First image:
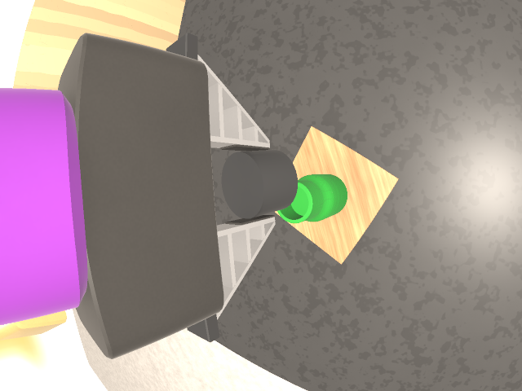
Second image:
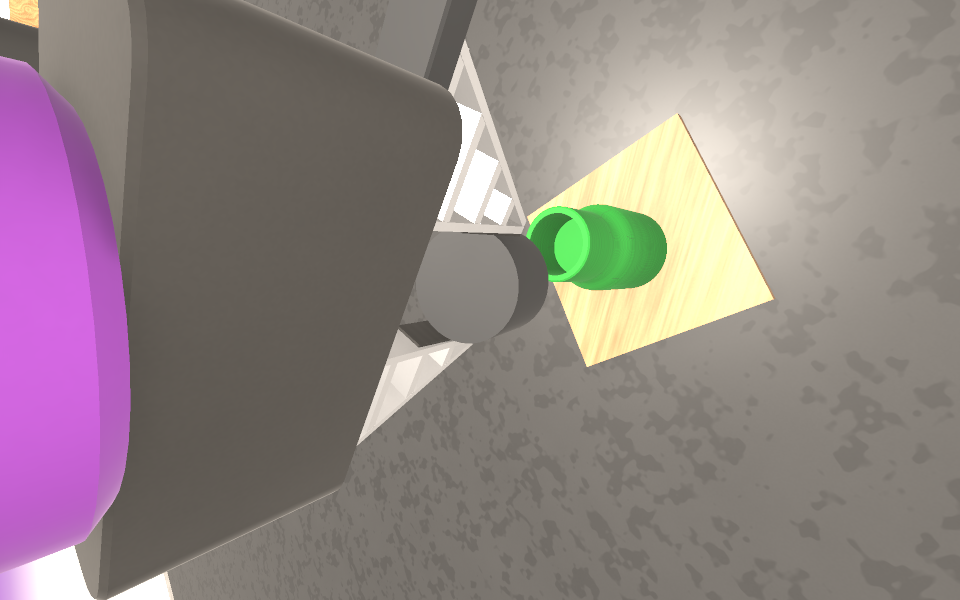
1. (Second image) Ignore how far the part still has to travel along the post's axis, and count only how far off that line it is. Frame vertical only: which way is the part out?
Toward the bottom
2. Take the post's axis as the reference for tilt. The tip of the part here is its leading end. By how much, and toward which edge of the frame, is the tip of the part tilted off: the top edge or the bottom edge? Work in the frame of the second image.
2° toward the top edge
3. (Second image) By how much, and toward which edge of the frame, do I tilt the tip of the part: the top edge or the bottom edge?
2° toward the bottom edge
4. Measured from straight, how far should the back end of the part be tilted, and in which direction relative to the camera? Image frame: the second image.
14°, away from the camera
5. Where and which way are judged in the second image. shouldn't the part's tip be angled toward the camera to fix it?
yes
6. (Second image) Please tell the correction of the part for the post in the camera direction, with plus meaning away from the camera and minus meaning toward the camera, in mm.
-7.0 mm
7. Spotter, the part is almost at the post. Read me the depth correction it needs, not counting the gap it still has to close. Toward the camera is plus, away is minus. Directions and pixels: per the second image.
+7.0 mm
